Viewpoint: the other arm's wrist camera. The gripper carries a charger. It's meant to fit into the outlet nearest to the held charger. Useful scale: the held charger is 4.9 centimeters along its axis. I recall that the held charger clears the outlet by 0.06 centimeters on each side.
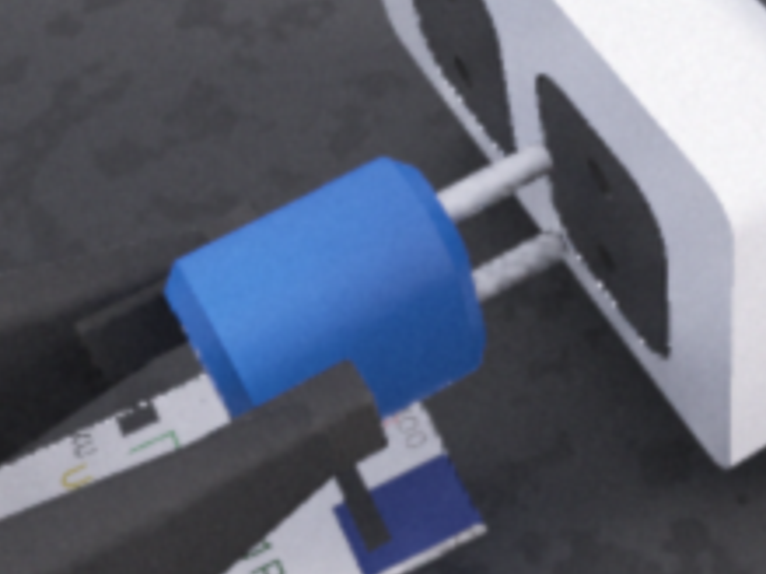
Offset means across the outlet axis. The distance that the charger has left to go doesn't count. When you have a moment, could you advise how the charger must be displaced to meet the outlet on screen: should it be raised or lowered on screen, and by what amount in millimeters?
Lowered, 5.5 mm
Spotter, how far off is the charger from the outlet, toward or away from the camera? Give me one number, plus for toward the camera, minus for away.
-3.5 mm
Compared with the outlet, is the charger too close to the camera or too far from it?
Too far
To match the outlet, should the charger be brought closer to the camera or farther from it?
Closer
